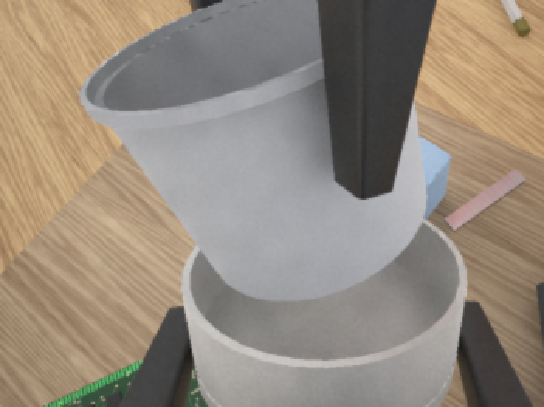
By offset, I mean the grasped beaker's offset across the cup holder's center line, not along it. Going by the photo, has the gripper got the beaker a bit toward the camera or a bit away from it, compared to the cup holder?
A bit away from the camera, 5 mm.

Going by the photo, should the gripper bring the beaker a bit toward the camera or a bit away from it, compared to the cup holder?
A bit toward the camera, 5 mm.

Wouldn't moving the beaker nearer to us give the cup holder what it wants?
Yes

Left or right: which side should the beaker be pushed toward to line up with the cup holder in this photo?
right

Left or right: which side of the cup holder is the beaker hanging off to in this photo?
left

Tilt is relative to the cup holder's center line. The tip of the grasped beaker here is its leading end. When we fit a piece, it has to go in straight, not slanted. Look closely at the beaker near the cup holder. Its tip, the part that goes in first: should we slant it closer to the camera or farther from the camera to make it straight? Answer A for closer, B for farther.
A

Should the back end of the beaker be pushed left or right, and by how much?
Right, 16°

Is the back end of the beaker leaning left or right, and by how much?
Left, 16°

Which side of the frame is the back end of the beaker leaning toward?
Left
